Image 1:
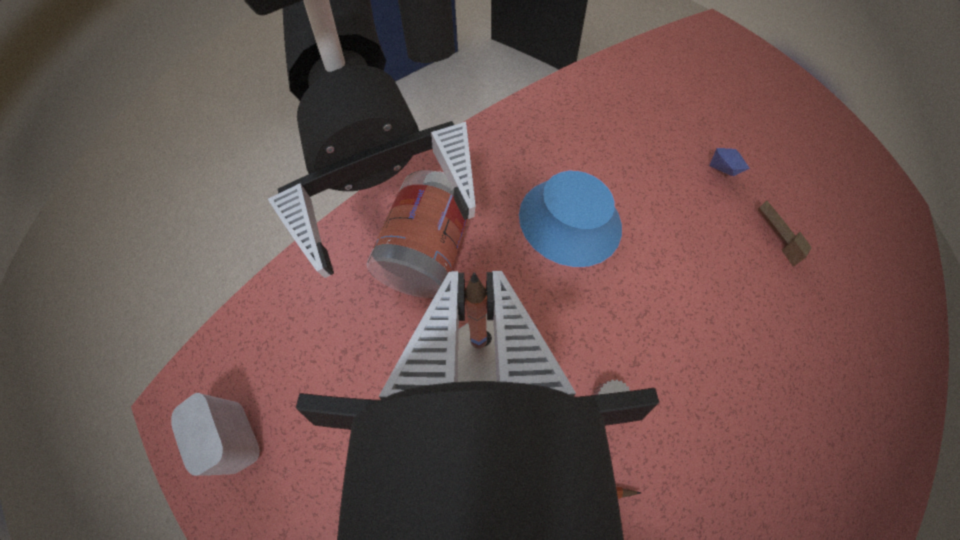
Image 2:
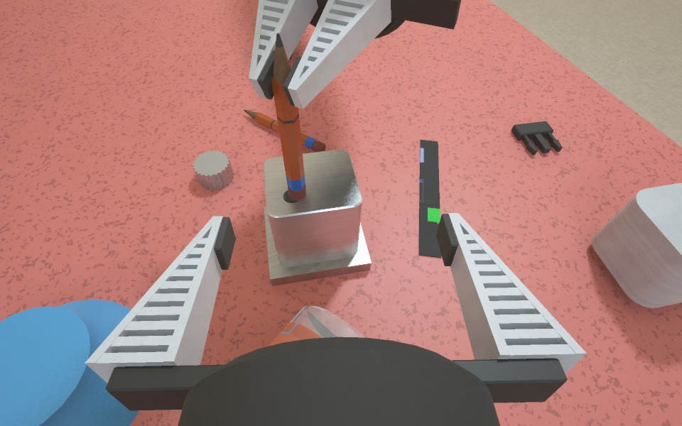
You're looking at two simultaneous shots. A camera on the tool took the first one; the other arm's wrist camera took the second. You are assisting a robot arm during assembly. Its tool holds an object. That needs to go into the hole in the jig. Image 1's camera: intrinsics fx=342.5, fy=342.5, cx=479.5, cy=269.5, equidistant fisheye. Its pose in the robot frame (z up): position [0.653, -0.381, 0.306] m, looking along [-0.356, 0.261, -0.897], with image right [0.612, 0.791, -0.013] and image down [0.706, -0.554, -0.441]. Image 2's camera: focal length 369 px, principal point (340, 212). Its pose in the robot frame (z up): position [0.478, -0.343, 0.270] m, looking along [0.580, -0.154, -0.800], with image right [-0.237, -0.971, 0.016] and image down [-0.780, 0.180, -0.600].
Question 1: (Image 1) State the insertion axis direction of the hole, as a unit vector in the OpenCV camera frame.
[0.01, 0.44, 0.90]
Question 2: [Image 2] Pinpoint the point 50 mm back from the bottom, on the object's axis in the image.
(289, 124)
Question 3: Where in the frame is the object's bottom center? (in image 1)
(478, 340)
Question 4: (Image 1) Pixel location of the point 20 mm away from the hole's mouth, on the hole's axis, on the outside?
(483, 328)
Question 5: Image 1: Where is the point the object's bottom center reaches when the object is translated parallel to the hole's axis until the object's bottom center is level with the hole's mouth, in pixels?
(478, 341)
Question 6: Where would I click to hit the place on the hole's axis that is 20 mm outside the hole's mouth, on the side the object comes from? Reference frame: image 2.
(288, 171)
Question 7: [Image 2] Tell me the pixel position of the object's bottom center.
(297, 195)
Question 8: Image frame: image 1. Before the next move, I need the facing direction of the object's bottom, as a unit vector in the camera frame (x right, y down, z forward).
[0.01, 0.44, 0.90]
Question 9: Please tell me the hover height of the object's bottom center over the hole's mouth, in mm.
0.2 mm
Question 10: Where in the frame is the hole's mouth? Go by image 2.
(292, 196)
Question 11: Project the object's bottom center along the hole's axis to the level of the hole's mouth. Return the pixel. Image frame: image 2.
(297, 195)
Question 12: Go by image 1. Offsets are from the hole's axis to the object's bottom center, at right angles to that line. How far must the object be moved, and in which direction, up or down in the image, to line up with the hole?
1.7 mm up
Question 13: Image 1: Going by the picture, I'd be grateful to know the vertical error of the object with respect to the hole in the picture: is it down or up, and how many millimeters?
Down, 1.7 mm
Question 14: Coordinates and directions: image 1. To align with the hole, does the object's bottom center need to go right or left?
right
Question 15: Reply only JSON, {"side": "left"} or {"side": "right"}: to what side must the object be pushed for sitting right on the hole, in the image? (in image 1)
{"side": "right"}
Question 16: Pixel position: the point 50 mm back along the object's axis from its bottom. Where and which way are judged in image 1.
(476, 313)
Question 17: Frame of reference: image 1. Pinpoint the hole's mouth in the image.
(483, 338)
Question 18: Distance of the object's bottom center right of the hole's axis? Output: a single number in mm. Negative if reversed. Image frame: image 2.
3.1
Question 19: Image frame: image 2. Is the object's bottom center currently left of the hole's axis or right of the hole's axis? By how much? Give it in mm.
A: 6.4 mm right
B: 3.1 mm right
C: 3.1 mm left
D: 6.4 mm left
B
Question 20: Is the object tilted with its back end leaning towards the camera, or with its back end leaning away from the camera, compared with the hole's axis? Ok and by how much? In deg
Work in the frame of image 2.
0°
